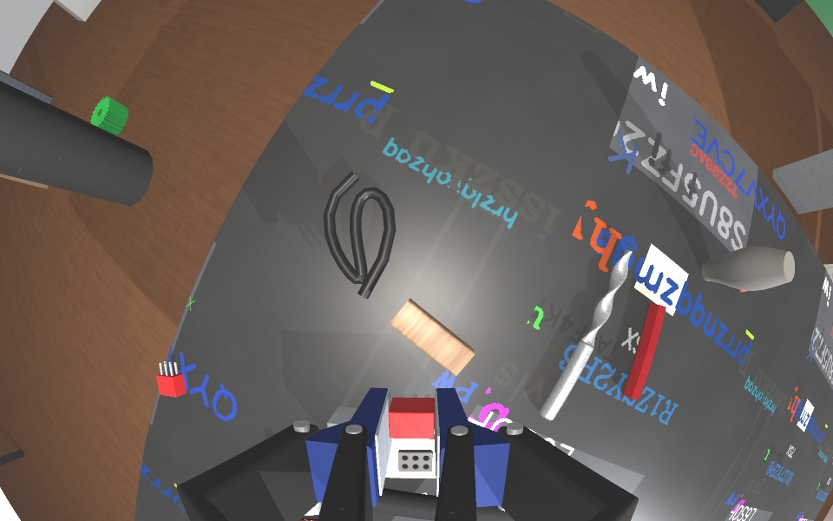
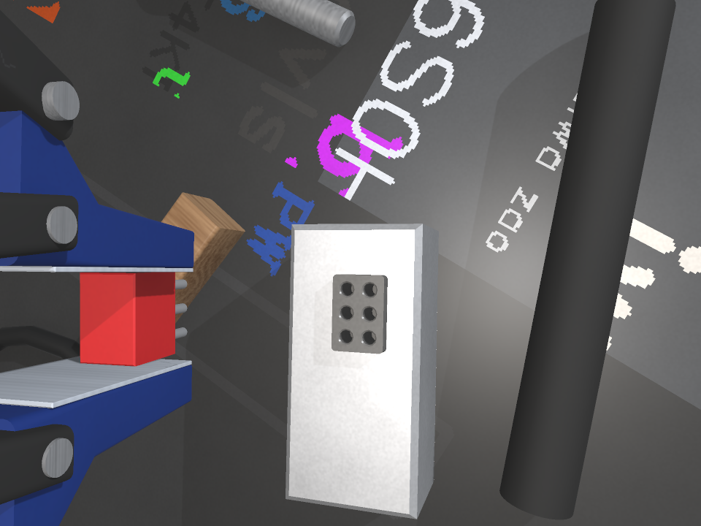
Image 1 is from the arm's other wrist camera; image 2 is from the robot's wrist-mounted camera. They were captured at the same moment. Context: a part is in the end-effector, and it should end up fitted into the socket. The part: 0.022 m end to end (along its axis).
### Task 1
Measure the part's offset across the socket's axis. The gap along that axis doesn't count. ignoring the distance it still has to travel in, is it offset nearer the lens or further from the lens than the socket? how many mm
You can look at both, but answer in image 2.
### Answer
further from the lens, 37.0 mm

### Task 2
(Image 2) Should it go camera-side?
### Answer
Yes.

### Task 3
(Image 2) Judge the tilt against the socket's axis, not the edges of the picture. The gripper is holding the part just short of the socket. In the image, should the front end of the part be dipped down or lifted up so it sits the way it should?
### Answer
down

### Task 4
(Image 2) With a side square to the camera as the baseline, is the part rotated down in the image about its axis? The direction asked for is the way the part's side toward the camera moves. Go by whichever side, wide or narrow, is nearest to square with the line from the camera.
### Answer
Yes

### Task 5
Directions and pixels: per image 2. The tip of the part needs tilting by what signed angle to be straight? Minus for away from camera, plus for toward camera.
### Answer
+4°

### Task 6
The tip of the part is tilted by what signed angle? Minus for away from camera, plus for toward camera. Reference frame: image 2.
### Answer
-4°
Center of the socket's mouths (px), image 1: [415, 462]
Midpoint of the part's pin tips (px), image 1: [415, 401]
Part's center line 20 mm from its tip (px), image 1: [411, 424]
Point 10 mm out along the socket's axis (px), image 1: [414, 473]
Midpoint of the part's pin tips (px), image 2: [172, 307]
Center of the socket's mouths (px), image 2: [357, 313]
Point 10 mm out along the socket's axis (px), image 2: [342, 317]
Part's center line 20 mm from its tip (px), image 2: [111, 318]
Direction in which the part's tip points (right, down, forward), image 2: [0.23, -0.02, 0.97]
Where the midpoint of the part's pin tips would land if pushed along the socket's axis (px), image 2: [202, 304]
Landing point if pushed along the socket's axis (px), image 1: [416, 392]

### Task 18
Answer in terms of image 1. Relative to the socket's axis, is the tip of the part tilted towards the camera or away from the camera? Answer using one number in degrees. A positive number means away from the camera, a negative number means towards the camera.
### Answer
-4
